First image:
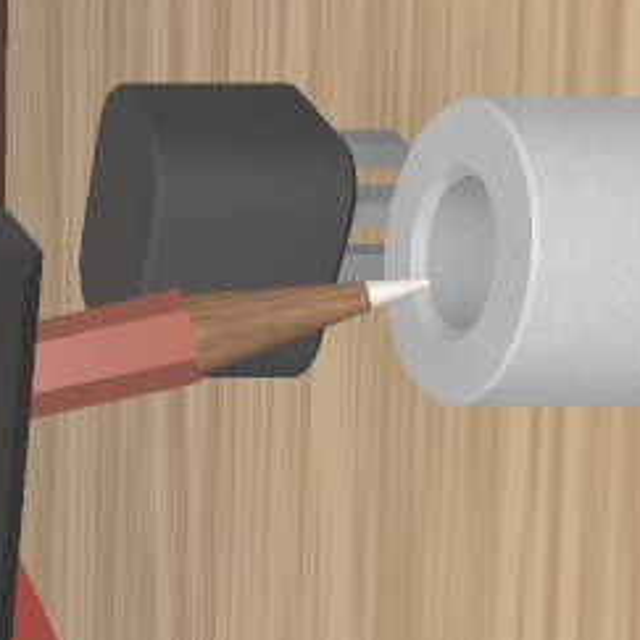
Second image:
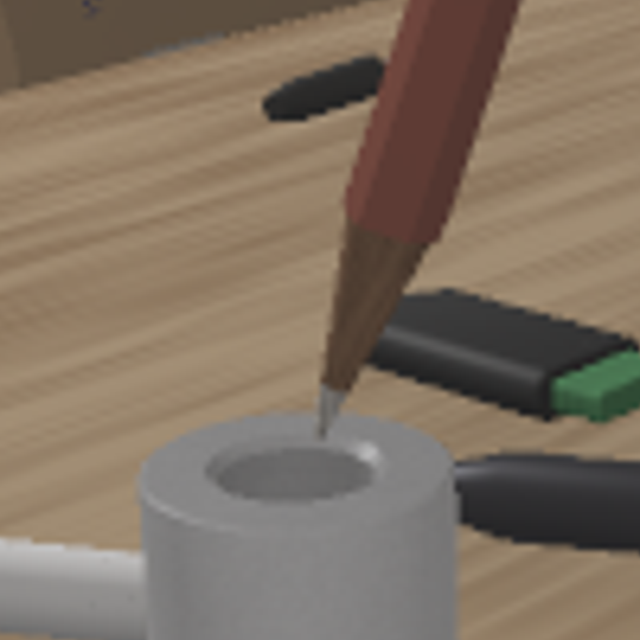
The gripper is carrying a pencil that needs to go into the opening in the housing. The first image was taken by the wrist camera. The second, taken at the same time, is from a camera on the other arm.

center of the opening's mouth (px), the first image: (450, 253)
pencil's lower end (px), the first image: (427, 282)
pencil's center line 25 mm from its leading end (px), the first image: (123, 350)
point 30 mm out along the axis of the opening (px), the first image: (89, 253)
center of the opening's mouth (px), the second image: (296, 466)
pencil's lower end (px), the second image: (317, 438)
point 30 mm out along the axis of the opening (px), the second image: (279, 107)
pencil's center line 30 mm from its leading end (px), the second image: (432, 97)
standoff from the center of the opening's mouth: 0.0018 m
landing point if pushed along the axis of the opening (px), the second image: (318, 458)
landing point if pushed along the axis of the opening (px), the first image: (449, 282)

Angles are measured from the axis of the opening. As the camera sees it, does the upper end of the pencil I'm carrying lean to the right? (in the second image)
Yes

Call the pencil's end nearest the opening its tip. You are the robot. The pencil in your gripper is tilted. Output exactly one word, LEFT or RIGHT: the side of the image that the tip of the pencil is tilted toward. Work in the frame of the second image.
LEFT

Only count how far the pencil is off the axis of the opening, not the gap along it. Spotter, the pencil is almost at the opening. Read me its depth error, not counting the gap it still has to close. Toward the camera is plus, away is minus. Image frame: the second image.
-1.5 mm

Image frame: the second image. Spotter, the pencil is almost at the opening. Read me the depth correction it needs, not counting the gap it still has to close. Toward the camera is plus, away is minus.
+1.5 mm

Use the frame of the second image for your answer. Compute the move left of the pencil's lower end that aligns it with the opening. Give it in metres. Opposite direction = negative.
0.0018

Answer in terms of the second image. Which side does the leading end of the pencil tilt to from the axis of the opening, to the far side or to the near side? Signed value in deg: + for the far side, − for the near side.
1

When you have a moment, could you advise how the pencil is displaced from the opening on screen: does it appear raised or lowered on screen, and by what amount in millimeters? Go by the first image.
Lowered, 2.4 mm
